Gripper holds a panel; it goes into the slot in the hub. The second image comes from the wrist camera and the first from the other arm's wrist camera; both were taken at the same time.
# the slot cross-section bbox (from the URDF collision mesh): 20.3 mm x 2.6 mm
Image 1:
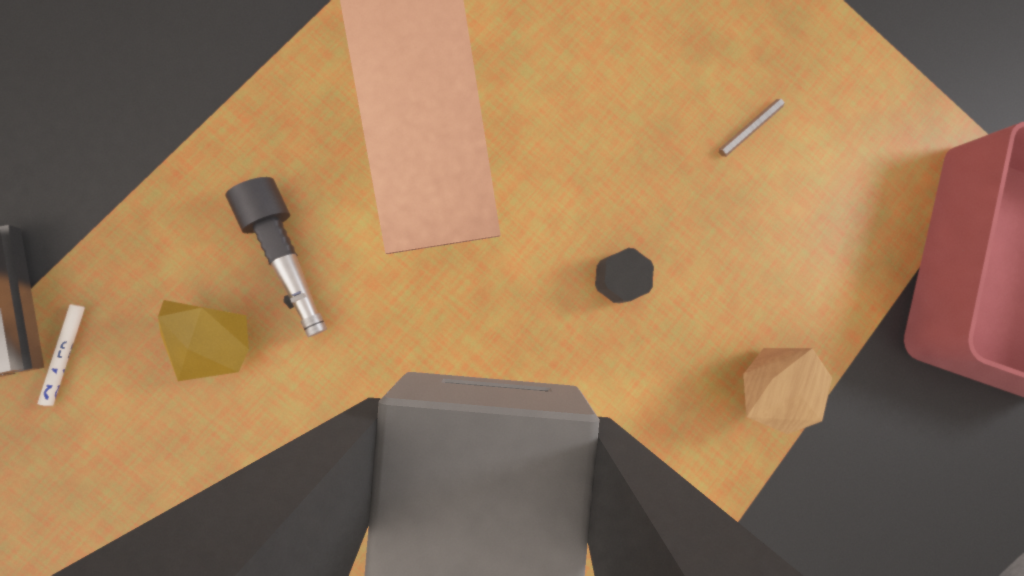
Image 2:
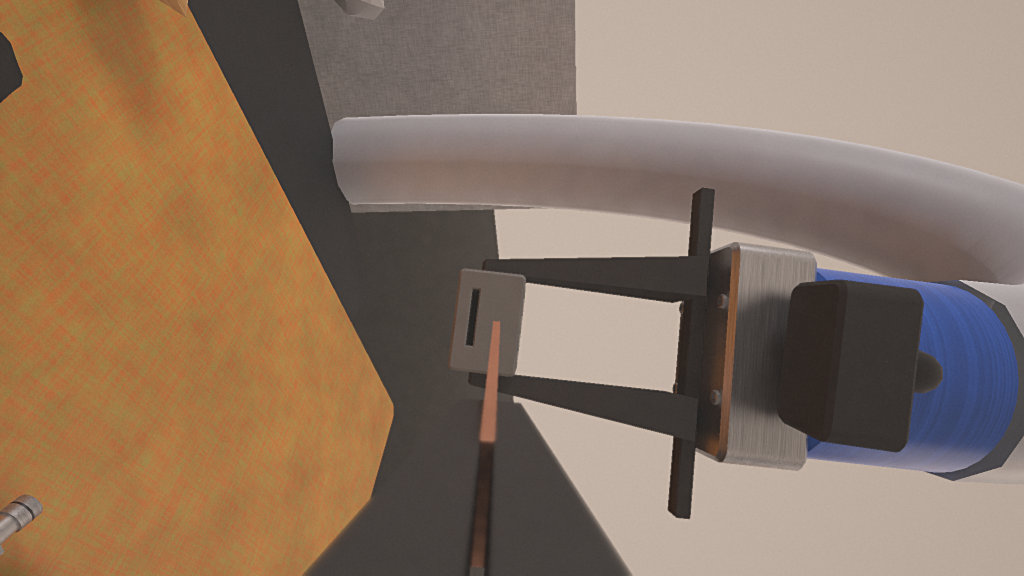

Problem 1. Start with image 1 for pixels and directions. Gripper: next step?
Swing the panel's rear end 14 degrees to the right and 3 degrees away from the viewer, pivoting on its tip. Shift the panel 11.9 mm to the right and 10.0 mm away from the viewer. Then slide it straight in.
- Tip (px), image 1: (443, 245)
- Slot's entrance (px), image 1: (497, 385)
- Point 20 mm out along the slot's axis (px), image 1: (506, 282)
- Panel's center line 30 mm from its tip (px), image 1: (414, 68)
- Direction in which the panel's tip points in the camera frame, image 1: [0.15, 0.98, 0.09]
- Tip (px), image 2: (494, 353)
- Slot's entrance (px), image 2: (472, 317)
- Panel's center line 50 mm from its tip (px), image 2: (489, 413)
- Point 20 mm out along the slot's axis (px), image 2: (466, 313)
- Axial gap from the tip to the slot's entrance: 25.7 mm
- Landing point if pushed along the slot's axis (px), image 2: (498, 352)
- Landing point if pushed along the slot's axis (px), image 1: (431, 392)
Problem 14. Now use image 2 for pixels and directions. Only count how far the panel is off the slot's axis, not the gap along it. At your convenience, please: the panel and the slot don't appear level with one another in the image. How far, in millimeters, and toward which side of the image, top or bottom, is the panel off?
Toward the bottom, 12.6 mm
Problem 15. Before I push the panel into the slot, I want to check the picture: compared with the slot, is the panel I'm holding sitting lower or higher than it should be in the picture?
lower
